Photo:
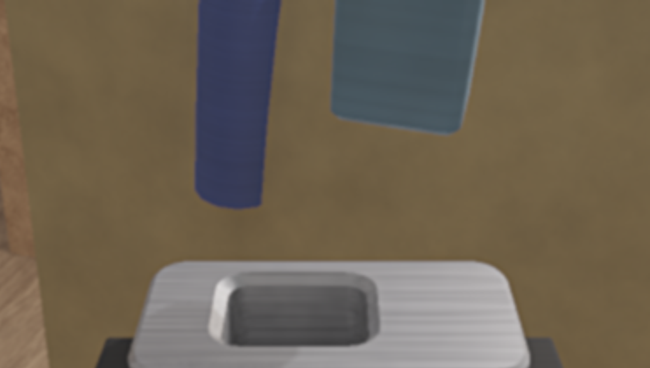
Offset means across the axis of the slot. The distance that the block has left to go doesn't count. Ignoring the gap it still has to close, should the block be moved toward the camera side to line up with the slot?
Yes
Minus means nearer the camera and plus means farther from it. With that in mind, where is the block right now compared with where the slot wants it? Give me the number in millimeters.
+17.4 mm
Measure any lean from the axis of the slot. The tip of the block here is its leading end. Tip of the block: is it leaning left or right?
Left.
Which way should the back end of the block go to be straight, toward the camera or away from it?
Away from the camera, by 9°.
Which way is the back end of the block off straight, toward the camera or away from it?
Toward the camera, by 9°.
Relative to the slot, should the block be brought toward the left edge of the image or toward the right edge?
It should be brought toward the left edge.
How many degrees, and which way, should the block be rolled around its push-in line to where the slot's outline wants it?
12° counterclockwise.
